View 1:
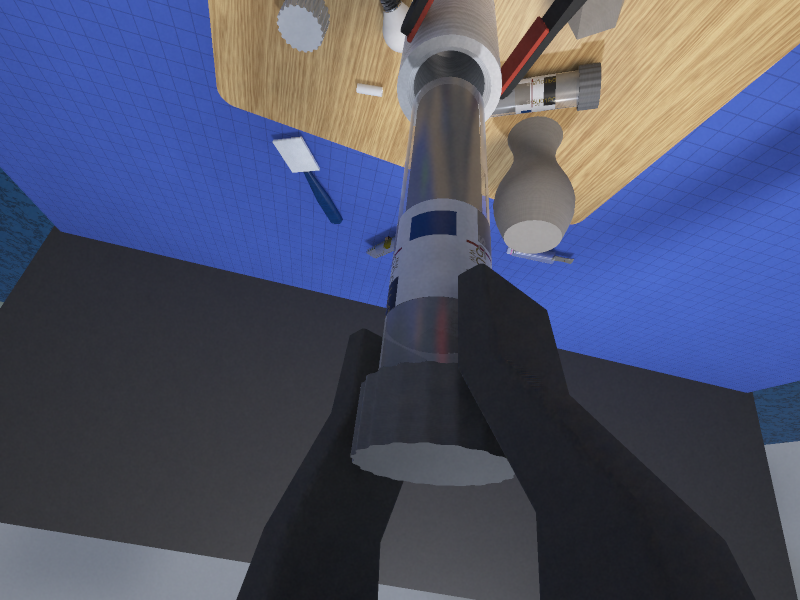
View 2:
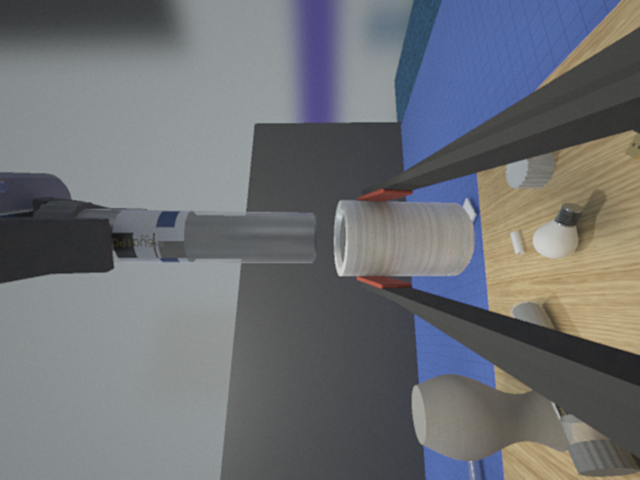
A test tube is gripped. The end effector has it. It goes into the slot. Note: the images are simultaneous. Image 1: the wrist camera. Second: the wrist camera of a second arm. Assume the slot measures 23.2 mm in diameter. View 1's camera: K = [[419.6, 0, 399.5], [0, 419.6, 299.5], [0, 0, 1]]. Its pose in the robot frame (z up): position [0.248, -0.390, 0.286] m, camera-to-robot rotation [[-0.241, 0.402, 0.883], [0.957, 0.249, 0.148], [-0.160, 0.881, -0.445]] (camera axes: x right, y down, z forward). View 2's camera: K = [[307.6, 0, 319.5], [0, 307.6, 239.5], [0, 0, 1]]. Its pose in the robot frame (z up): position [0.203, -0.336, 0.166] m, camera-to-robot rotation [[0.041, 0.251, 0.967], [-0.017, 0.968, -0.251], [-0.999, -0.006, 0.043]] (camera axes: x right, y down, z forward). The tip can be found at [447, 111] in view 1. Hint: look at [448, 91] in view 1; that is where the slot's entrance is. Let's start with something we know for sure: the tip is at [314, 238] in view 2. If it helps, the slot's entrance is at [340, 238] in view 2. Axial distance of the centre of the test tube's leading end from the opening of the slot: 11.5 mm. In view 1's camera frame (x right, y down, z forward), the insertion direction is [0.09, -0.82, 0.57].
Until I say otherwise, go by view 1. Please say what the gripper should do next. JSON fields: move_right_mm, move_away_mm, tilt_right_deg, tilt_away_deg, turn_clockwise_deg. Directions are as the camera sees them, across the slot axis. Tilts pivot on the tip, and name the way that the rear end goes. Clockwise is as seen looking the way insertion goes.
{"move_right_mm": 0.0, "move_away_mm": 0.0, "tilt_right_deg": 0, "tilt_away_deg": 0, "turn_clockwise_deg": 0}
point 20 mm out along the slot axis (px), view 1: [447, 127]
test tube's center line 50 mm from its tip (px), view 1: [442, 227]
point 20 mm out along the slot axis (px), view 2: [295, 237]
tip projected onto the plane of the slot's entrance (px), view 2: [340, 238]
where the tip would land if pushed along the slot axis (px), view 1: [448, 91]
